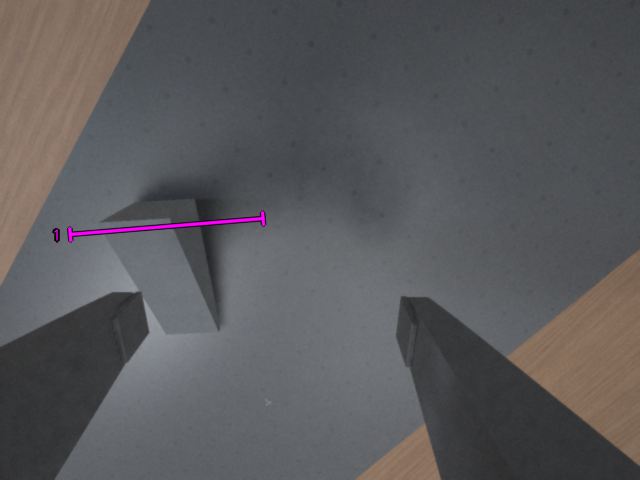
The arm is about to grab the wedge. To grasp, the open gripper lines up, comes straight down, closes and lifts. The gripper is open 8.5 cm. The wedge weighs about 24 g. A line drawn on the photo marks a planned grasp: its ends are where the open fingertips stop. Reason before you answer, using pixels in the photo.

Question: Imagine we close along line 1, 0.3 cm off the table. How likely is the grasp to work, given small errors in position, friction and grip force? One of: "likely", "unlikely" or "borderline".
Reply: Open fingertips: (70, 234) and (263, 218)
Way in: clear.
The fingers overlap it by 2.4 cm from their tips.
Width at the pads: 2.5 cm
Once gripped, the pads press on it head-on.
Weight: about 24 g
Center of mass: (168, 261), 1.4 cm horizontally from the middle of where it's gripped
The pads can hold that.
Answer: likely
